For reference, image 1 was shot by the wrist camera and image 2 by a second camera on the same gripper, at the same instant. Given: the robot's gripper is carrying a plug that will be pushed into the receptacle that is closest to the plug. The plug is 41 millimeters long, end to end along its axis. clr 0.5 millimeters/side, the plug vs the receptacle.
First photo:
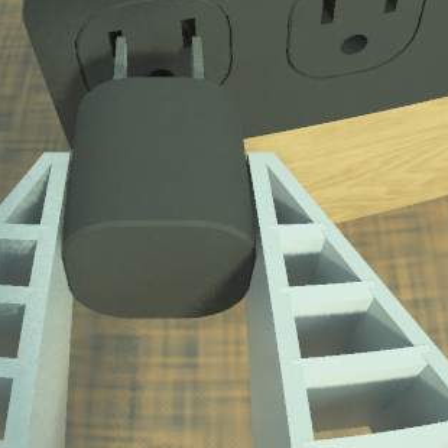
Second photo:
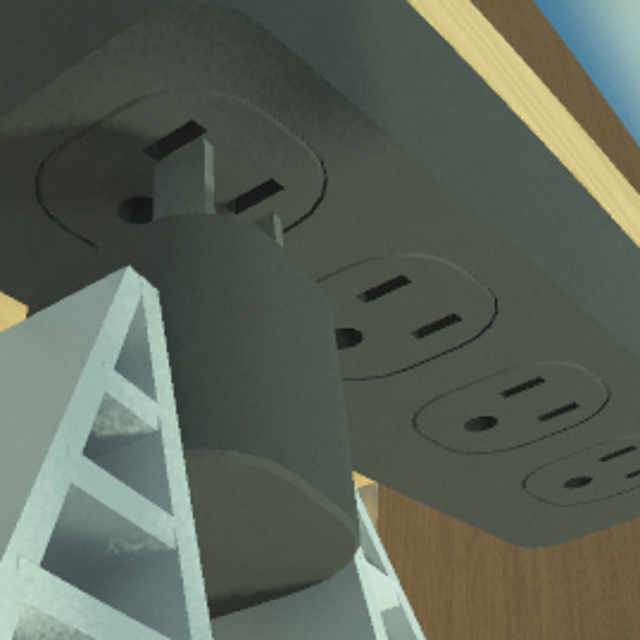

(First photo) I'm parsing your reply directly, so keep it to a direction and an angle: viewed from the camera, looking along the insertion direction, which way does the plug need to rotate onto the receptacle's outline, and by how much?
counterclockwise 6°
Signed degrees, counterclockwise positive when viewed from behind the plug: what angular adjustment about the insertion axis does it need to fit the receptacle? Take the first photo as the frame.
+6
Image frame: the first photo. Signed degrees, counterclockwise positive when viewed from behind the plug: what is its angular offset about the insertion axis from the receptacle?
-6
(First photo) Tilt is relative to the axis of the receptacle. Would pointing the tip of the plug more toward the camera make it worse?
No
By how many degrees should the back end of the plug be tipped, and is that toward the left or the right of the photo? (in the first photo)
7°, toward the right.
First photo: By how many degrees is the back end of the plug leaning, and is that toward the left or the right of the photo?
7°, toward the left.
